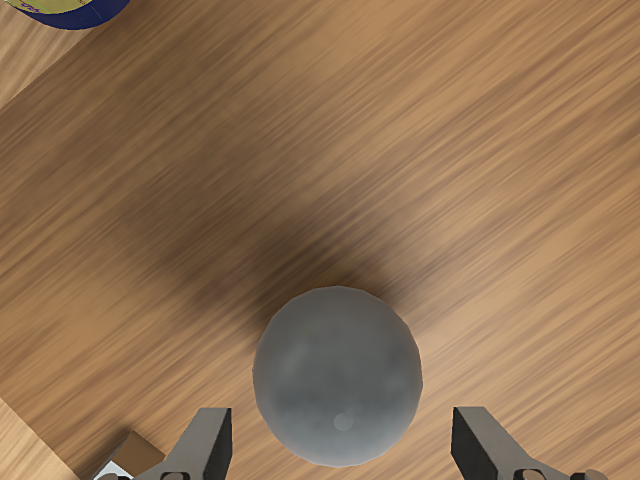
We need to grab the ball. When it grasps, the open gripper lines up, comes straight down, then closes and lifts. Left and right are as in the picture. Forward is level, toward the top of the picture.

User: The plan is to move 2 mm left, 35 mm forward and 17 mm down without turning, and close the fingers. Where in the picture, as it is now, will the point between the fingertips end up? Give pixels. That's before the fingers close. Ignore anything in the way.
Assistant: [334, 310]

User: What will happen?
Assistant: It slips out as the fingers close.
